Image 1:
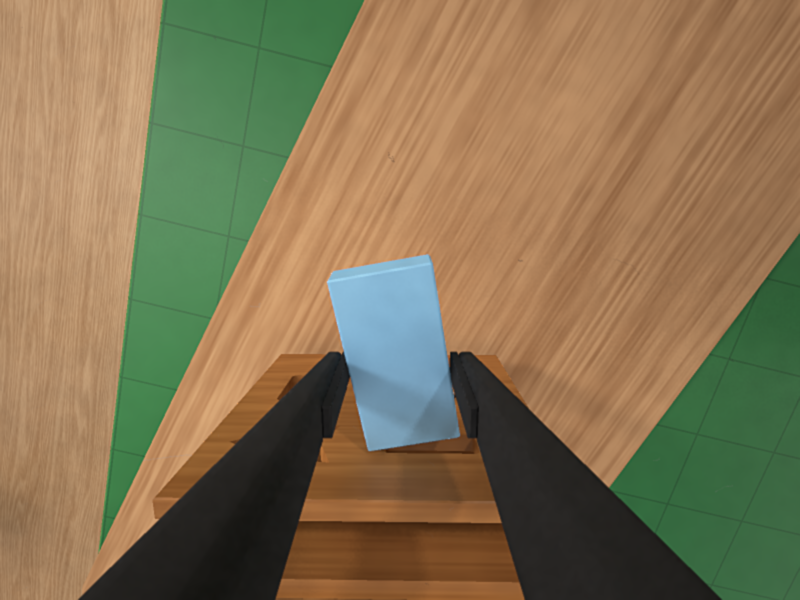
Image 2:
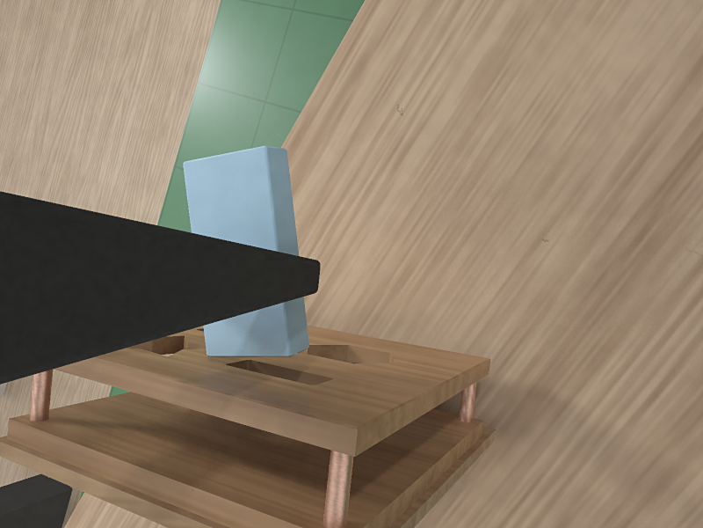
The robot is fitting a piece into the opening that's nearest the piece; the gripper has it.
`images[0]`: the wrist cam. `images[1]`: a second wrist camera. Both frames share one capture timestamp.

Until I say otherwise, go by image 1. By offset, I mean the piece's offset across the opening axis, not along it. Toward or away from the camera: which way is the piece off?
Toward the camera
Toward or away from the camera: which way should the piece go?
Away from the camera
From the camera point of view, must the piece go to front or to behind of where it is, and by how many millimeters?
To behind, 3.0 mm
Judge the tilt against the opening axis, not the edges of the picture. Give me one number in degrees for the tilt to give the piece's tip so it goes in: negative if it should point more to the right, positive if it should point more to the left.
+10°
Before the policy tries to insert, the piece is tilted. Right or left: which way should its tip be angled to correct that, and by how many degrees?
Left, 10 degrees
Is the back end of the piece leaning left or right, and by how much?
Left, 10°
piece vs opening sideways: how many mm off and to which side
5.4 mm, left
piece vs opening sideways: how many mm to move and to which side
5.4 mm, right
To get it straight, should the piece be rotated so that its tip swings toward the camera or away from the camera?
Toward the camera
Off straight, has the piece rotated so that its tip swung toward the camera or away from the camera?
Away from the camera
